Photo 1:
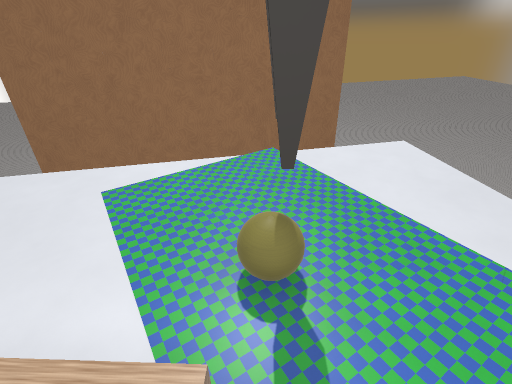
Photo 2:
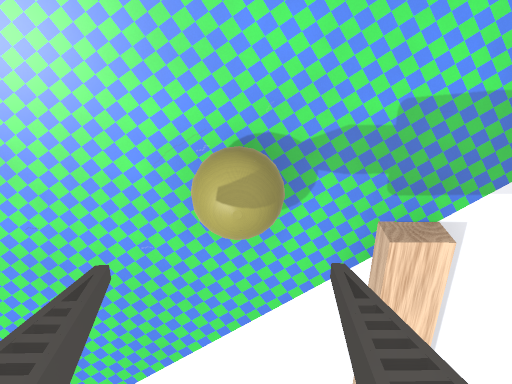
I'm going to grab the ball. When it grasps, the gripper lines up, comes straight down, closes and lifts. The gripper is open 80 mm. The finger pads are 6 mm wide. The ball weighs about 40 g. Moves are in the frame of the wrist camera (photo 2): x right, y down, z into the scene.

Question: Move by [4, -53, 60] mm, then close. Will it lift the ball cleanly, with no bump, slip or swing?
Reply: No.

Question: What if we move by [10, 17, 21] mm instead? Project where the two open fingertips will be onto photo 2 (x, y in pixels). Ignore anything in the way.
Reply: [151, 304] and [345, 303]

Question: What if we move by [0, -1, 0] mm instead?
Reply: [110, 268] and [330, 266]

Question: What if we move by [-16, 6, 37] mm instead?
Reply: [101, 270] and [280, 269]

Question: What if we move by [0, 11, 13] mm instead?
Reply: [121, 293] and [325, 292]
